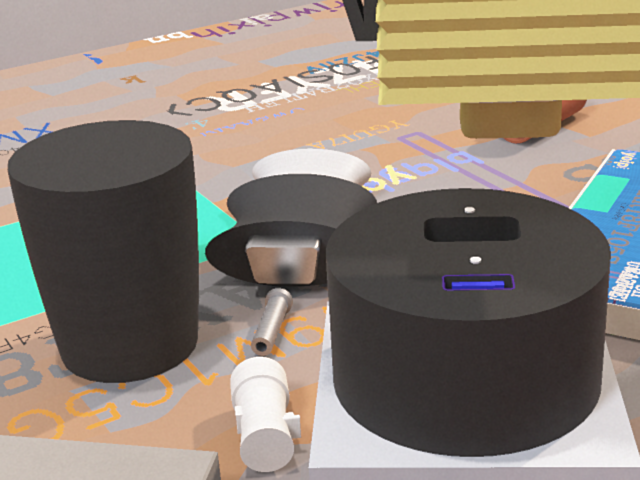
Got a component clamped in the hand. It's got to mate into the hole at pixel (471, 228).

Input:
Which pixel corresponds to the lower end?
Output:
(509, 128)
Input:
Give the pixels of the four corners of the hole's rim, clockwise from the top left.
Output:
(423, 217), (517, 215), (522, 240), (424, 242)
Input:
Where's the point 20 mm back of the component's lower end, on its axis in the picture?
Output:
(511, 26)
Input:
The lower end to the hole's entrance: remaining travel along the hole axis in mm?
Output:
23.3 mm
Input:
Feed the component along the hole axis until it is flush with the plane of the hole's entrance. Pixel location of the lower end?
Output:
(506, 236)
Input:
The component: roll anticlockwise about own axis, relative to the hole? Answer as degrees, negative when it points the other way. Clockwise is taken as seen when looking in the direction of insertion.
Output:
0
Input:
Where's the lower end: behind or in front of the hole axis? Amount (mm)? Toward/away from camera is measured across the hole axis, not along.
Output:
In front, 3.3 mm
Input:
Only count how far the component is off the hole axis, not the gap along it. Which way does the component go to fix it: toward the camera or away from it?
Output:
Away from the camera, 3.3 mm.
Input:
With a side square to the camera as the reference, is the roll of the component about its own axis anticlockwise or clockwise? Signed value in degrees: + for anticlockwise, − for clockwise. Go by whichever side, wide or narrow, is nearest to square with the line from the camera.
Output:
5
